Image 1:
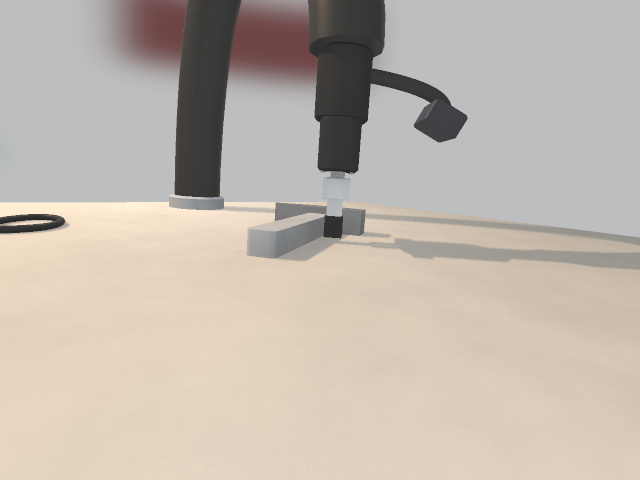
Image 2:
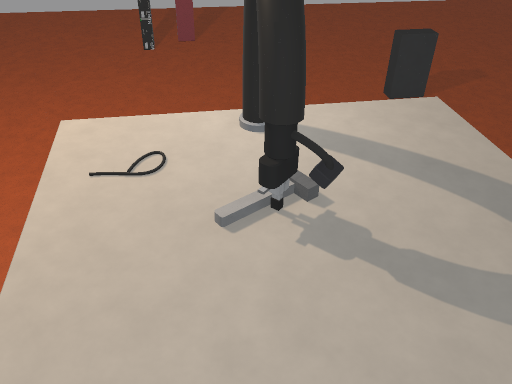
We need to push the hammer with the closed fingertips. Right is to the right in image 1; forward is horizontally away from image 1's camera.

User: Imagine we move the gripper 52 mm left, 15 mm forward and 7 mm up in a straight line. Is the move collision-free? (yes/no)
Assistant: no
